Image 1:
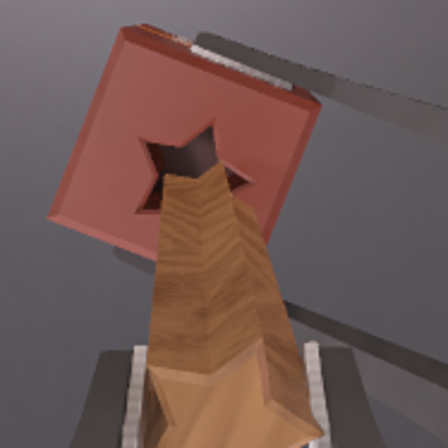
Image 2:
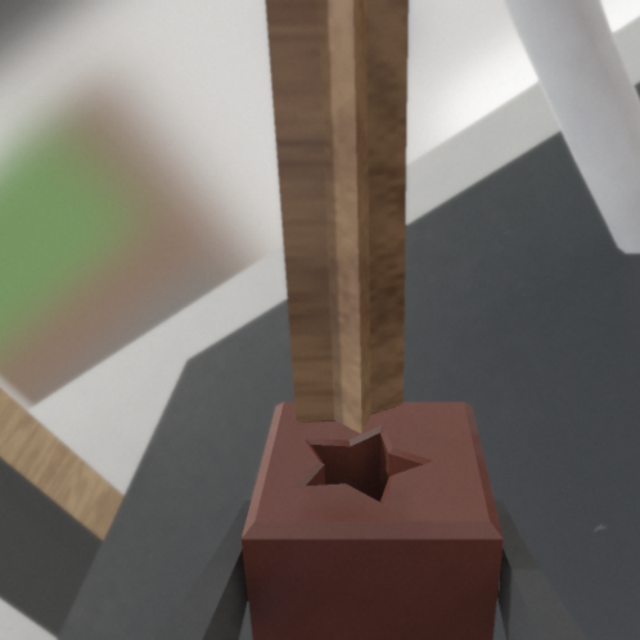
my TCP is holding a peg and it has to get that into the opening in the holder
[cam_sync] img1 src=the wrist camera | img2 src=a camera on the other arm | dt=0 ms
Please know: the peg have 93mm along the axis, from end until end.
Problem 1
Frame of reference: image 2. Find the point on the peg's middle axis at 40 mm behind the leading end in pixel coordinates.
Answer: (334, 44)
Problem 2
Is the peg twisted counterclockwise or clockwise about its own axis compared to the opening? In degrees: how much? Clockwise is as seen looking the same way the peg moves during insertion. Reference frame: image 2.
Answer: Clockwise, 1°
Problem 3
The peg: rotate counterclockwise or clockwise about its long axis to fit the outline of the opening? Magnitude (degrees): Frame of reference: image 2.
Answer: Counterclockwise, 1°
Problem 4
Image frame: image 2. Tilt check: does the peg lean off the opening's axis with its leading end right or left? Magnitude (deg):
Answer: 0°
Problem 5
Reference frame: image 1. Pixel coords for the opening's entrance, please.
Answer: (190, 178)
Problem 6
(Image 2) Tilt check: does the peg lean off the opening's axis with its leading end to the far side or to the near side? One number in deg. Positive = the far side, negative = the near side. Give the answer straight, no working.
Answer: 2
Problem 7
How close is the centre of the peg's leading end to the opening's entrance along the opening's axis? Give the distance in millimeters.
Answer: 10 mm
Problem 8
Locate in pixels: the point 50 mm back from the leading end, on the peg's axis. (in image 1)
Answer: (211, 287)
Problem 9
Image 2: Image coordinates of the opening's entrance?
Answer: (360, 460)
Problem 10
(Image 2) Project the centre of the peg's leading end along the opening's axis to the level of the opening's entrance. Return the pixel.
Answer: (347, 473)
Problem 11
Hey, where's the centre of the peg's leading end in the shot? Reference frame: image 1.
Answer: (203, 205)
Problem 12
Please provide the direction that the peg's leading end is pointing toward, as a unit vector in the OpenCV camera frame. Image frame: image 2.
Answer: [0.00, 0.86, 0.50]
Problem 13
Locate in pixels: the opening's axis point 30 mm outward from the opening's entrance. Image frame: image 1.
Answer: (182, 209)
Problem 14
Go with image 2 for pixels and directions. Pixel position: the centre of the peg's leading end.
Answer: (346, 407)
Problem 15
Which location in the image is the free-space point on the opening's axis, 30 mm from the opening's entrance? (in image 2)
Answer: (356, 236)
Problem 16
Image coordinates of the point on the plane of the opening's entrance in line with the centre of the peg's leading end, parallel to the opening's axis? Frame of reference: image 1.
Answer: (205, 195)
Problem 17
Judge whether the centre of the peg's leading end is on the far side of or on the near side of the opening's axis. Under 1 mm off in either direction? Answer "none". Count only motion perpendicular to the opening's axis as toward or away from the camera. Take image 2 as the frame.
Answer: Near side
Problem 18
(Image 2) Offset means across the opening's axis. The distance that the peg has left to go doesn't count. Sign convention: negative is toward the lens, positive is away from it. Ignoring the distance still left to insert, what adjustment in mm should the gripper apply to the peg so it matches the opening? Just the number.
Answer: 3
